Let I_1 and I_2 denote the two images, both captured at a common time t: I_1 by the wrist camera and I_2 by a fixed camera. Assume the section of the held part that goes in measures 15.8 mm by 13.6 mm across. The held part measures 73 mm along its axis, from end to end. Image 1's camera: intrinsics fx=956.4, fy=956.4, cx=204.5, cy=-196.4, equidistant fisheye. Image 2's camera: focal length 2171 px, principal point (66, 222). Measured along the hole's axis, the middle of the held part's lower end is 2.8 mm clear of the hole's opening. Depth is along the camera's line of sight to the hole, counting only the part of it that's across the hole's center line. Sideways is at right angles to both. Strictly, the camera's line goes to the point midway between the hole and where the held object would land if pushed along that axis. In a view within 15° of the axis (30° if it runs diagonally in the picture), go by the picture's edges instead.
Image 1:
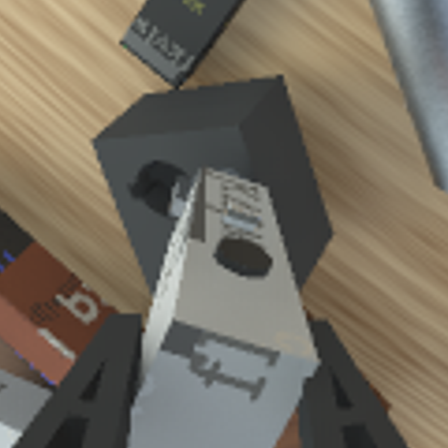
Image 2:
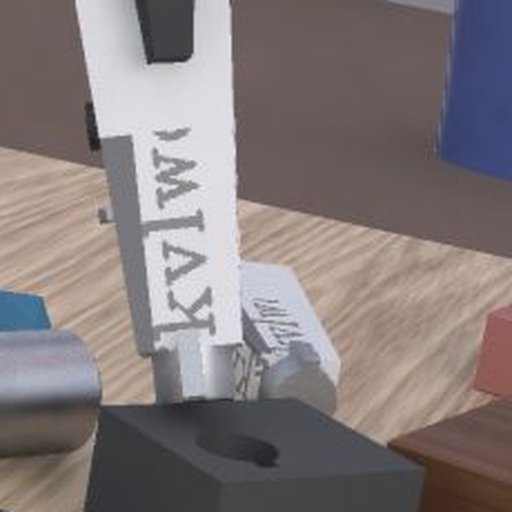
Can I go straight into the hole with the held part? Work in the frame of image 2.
No. Tilt the held part's tail end 16 deg right and 19 deg closer to the camera, pivoting on its tip. Turn it 38 deg counterclockwise, as seen from its tail end. Shift the held part 7.8 mm right and 11.1 mm closer to the camera. Then push it straight in.
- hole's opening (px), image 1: (166, 190)
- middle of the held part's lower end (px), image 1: (218, 196)
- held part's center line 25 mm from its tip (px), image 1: (216, 253)
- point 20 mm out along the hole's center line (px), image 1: (119, 240)
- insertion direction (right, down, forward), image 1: [0.42, -0.16, 0.90]
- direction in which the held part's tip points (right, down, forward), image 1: [0.03, -0.01, 1.00]
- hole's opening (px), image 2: (237, 446)
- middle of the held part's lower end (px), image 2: (196, 402)
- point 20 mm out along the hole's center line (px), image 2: (258, 329)
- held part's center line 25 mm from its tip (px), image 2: (181, 254)
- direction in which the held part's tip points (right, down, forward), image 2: [0.10, 0.99, -0.13]
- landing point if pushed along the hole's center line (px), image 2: (194, 418)
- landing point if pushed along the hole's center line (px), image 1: (224, 189)

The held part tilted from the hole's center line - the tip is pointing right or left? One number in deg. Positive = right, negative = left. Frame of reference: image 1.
-13

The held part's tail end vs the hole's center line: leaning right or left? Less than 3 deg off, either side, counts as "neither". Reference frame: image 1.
right
